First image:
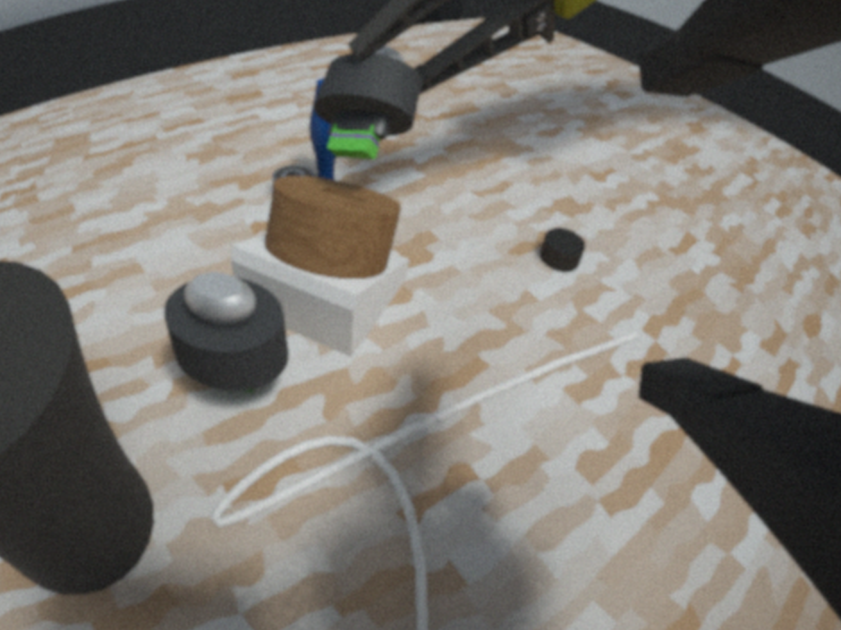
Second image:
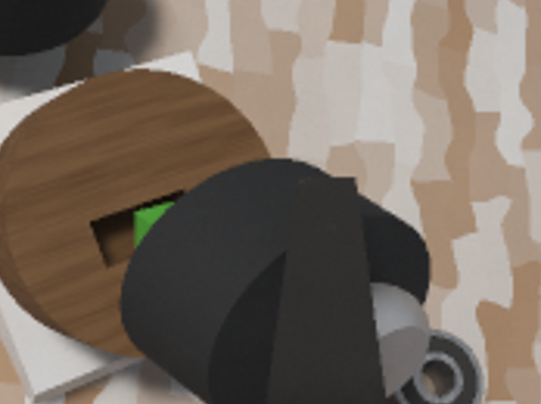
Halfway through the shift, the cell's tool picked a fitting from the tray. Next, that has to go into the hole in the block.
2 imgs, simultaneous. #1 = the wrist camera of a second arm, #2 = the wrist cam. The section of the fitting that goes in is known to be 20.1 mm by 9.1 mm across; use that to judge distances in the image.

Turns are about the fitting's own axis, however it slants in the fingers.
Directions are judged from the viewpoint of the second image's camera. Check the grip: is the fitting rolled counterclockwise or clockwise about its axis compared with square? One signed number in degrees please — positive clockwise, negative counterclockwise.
8

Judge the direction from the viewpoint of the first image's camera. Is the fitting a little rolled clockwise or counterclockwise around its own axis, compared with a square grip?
Counterclockwise

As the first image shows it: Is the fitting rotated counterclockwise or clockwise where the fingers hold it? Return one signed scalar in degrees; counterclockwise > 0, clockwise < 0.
8

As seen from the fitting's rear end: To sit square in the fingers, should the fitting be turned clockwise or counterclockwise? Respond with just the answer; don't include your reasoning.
Counterclockwise
